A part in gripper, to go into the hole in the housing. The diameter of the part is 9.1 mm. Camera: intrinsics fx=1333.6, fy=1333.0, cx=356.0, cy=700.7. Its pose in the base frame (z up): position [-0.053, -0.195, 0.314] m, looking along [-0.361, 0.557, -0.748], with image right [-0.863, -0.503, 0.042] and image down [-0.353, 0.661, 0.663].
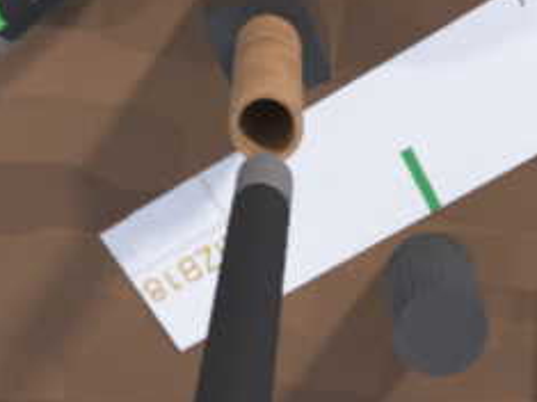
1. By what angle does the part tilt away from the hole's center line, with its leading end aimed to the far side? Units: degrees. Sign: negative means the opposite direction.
0
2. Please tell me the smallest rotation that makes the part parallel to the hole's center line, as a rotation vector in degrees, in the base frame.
[1, -2, 0]
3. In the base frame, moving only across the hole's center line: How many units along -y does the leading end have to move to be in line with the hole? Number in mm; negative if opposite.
0
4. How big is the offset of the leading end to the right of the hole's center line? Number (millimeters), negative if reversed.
0
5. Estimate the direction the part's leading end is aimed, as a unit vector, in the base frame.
[-0.04, -0.02, -1.00]
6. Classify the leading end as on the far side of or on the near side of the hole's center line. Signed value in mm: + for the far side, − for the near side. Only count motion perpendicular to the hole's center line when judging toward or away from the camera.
0
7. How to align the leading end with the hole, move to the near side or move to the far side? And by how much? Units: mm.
0 mm
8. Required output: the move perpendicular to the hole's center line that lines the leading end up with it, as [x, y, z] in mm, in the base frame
[0.0, 0.0, 0.0]
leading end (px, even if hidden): [265, 180]
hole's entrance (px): [266, 128]
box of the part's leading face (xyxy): [242, 157, 287, 202]
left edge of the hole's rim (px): [237, 126]
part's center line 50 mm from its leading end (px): [245, 319]
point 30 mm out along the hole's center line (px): [264, 194]
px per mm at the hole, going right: 5.8
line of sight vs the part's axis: 20 deg
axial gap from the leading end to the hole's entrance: 24 mm
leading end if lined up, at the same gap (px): [265, 179]
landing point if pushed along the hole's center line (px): [266, 128]
